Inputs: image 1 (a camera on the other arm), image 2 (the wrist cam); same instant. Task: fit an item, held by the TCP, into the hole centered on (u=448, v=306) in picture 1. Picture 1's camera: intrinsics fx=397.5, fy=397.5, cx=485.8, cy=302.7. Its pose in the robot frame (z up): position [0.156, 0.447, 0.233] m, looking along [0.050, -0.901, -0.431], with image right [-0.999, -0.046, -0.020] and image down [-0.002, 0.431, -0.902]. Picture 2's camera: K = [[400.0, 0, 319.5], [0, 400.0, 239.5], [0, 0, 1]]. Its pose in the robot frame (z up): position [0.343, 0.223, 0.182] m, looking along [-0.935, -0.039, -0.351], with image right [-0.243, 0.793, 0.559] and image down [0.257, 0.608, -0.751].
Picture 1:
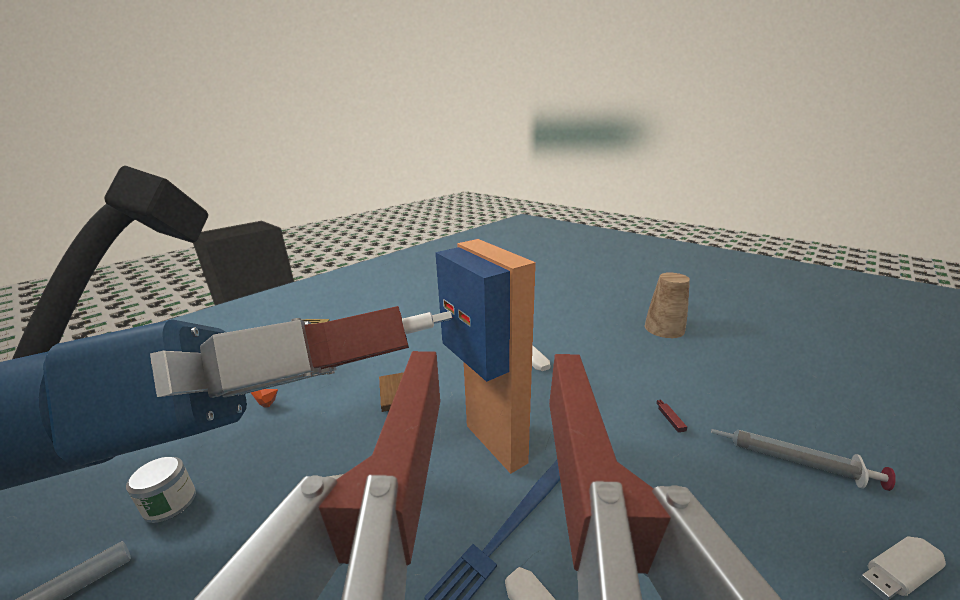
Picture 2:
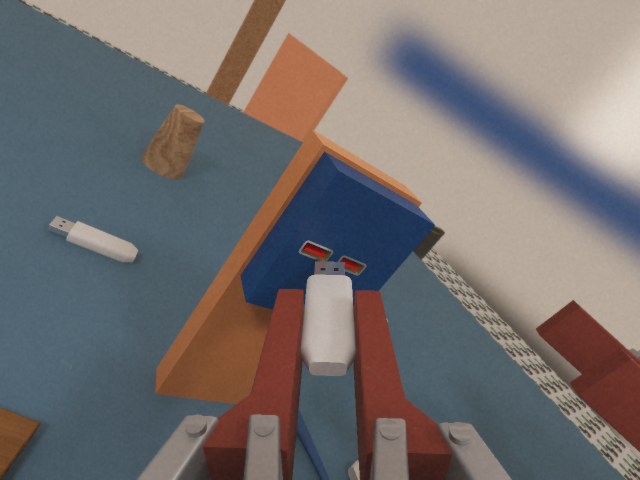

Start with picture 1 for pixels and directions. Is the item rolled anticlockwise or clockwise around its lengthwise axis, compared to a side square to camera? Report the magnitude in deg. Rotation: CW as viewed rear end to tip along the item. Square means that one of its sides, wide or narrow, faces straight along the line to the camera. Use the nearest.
Anticlockwise, 5°

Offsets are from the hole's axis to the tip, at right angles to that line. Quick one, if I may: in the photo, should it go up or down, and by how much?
Up, 5.5 mm

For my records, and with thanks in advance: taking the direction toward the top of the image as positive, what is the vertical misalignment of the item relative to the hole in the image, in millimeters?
-5.5 mm

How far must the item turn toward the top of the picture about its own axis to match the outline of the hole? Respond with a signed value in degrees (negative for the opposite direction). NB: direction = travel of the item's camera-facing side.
-34

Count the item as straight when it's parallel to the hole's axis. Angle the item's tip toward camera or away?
away

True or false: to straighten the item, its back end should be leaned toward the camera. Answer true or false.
true

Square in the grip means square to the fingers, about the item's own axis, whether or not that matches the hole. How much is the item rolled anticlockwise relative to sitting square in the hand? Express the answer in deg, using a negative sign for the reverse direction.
0

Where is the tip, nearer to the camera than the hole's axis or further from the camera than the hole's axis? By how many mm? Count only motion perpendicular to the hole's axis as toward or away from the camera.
Nearer, 5.4 mm

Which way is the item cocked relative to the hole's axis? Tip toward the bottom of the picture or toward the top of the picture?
Down

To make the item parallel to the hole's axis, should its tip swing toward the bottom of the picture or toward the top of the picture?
Up

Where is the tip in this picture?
(450, 315)

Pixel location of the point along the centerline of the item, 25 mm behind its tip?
(411, 324)

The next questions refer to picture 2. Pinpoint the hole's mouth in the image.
(316, 251)

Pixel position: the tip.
(329, 265)

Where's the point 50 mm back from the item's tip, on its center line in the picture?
(328, 359)

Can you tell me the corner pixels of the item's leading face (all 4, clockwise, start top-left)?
(314, 260), (344, 261), (344, 270), (314, 270)

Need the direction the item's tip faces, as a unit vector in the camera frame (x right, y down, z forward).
[0.03, -0.51, 0.86]

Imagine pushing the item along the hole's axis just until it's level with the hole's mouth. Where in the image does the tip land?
(327, 261)

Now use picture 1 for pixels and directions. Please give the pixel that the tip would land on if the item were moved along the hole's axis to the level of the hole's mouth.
(454, 314)
